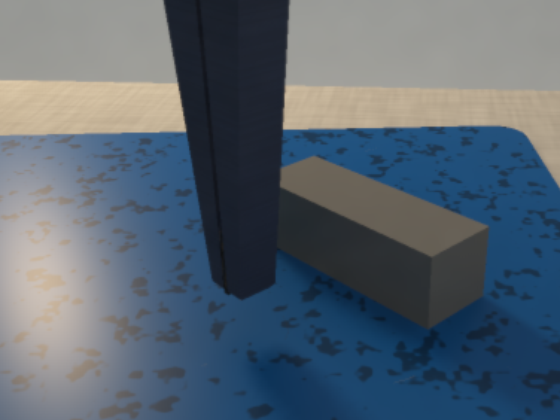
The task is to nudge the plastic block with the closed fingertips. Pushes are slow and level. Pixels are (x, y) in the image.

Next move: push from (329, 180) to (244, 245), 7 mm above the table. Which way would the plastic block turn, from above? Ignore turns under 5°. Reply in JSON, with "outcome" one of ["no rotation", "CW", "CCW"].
{"outcome": "CCW"}

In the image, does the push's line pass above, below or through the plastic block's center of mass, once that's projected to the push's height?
Above it

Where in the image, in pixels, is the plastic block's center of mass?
(364, 233)

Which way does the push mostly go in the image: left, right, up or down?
left
